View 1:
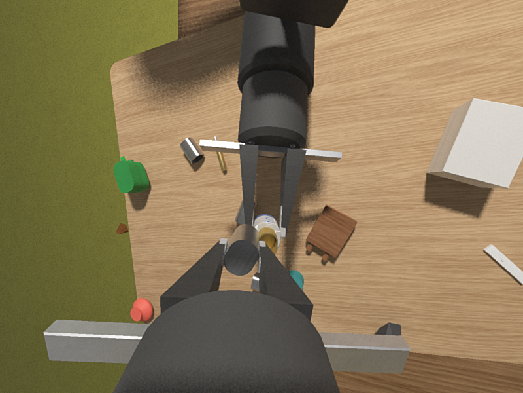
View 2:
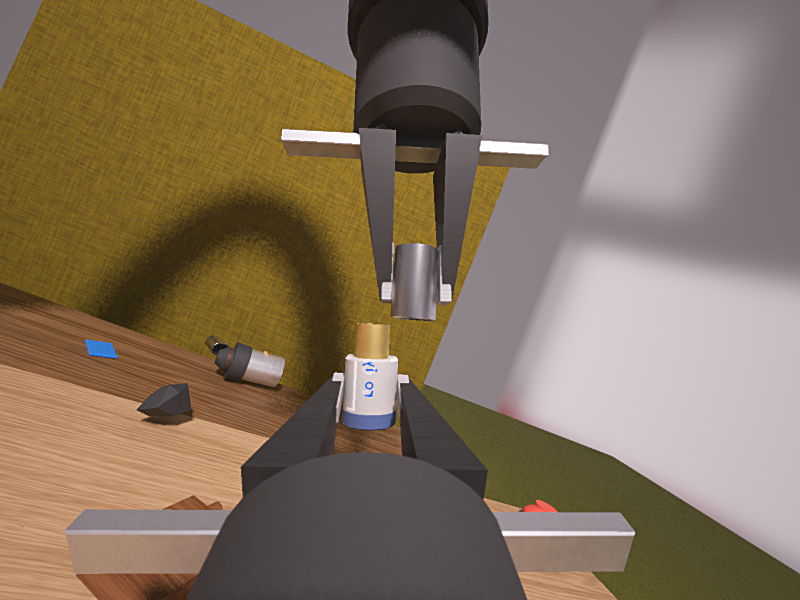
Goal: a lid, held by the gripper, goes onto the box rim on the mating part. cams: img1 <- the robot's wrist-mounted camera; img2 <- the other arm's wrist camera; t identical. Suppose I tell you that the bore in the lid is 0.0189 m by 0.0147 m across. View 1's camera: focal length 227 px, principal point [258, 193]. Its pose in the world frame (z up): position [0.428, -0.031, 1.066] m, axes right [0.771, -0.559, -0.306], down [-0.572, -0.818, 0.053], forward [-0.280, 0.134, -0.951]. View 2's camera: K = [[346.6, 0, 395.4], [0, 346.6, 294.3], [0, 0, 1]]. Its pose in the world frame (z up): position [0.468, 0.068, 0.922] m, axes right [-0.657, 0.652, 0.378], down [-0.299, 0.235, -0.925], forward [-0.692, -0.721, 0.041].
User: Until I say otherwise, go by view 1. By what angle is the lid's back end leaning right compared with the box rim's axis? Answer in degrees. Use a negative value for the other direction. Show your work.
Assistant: Leading end at [244, 238]
20 mm back along its center line: [242, 250]
If it were straight, that would be at [243, 249]
The difference has a component of 1.3 px left
At about 1.65 px/mm, that's 1.3 / 1.65 = 0.8 mm
Its back end leans asin(0.8 / 20) = 2° that way, so its leading end points right
So: -2

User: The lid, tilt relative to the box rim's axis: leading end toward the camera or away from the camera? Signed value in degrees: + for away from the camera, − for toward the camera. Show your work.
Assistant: If it were straight, the lid would be seen about 19° from end-on
It's seen about 21° from end-on
Its back end leans 21 - 19 = 2° away from the camera, so its leading end points toward the camera
So: -2

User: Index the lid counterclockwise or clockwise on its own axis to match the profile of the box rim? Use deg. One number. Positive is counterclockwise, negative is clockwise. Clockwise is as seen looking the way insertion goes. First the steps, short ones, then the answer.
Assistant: Across its leading end, its midline runs from [233, 232] to [255, 244]
Matched to the box rim, that would run from [232, 237] to [257, 239]
So it's rolled about 25° clockwise
So: 25

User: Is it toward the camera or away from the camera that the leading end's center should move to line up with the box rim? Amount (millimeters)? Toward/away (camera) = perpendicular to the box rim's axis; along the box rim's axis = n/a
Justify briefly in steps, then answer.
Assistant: View 1: leading end at [244, 238], box rim at [267, 245]
View 2: leading end at [413, 319], box rim at [373, 323]
Let g be the gap along the axis, d the offset away from view 1's camera, and s the offset to the right in view 1
s ≈ -15.9 mm
In view 1 it looks -7.1 mm out along the axis: 0.35 g + 0.93 d + 0.13 s = -7.1
In view 2 it looks 2.6 mm out along the axis: 1.0 g + 0.02 d = 2.6
Solving: g = 2.7 mm, d = -6.4 mm
So: 6.4 mm away

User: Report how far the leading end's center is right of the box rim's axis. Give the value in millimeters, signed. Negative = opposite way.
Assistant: -15.9

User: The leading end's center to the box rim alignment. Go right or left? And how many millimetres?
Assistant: 15.9 mm right

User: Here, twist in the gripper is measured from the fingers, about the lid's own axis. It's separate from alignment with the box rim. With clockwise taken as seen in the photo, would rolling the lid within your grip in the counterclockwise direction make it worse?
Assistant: No

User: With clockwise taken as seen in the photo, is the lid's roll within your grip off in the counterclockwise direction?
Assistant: No
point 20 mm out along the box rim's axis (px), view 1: [269, 256]
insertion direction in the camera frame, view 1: [-0.03, -0.13, 0.99]
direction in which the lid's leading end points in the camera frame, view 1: [0.01, -0.16, 0.99]
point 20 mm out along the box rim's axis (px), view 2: [375, 277]
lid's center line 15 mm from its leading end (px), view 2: [415, 284]
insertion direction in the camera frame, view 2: [-0.04, 1.00, -0.06]
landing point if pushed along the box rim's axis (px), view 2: [412, 325]
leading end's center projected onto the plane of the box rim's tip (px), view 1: [244, 237]

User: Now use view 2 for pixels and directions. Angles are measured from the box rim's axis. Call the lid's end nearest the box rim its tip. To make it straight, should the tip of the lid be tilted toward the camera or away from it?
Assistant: The tip should be tilted 2° away from the camera.
